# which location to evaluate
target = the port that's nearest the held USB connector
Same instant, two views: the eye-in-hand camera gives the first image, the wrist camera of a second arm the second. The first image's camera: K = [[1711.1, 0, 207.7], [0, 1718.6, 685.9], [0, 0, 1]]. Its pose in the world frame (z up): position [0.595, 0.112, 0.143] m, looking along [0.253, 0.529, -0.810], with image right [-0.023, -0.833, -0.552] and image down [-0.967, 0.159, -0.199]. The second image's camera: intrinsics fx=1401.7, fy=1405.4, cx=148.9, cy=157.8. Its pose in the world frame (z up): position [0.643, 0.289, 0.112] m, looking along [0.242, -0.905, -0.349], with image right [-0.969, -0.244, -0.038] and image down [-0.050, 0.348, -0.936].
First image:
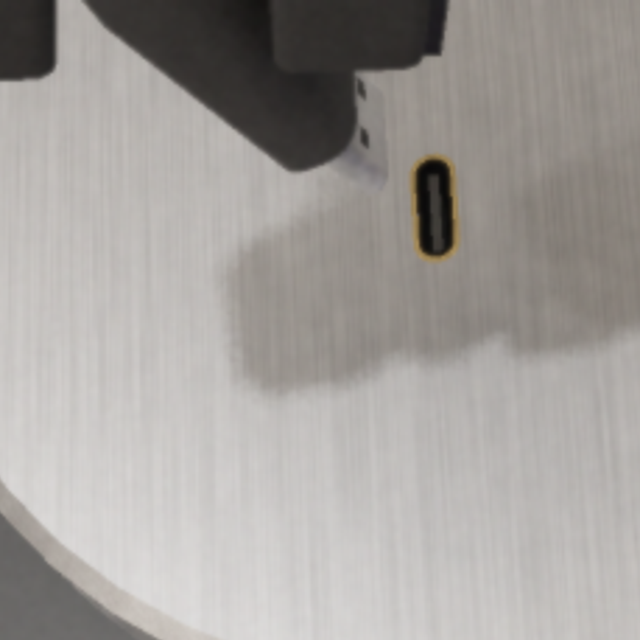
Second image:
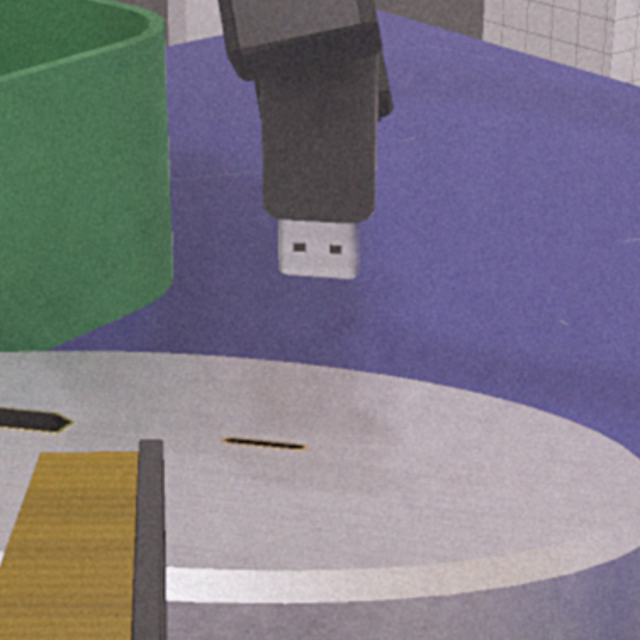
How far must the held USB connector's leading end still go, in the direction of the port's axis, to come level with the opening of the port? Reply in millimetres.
18.8 mm

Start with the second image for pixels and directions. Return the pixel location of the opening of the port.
(264, 443)

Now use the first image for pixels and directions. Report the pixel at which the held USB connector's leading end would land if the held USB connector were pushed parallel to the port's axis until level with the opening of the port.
(407, 271)

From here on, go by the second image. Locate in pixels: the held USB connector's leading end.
(319, 272)

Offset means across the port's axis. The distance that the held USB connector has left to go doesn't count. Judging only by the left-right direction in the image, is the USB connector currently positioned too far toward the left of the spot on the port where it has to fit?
No

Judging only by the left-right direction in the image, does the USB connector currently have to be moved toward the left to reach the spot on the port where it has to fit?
Yes

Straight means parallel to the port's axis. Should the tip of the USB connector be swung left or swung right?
It should be swung left.

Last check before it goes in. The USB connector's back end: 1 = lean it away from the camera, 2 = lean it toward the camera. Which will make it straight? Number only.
1

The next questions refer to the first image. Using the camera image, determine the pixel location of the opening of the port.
(434, 207)

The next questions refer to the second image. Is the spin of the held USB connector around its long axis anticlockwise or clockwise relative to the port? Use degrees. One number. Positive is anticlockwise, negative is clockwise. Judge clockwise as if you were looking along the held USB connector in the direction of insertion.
1

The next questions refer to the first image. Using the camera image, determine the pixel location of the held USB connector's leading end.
(371, 142)

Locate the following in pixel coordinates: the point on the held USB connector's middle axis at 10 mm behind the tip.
(292, 72)

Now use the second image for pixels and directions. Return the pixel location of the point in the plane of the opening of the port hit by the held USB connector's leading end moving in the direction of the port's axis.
(310, 453)

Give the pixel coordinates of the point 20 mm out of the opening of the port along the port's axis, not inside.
(273, 254)

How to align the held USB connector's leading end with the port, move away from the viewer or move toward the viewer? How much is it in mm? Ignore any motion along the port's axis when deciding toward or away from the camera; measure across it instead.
3.1 mm away

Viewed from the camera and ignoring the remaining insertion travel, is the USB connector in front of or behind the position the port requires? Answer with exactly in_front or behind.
in_front
